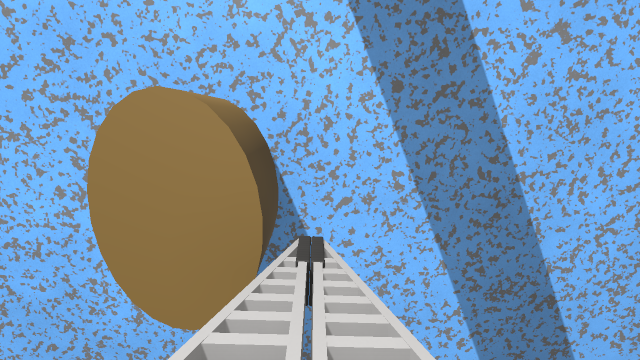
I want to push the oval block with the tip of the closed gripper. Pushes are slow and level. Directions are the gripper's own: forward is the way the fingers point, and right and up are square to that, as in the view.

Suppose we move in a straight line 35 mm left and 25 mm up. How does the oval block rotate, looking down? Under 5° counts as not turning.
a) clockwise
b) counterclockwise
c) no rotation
b

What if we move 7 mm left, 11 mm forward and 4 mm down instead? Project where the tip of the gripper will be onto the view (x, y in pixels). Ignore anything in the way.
(296, 250)

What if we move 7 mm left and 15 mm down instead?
(294, 285)

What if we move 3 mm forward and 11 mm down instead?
(309, 273)
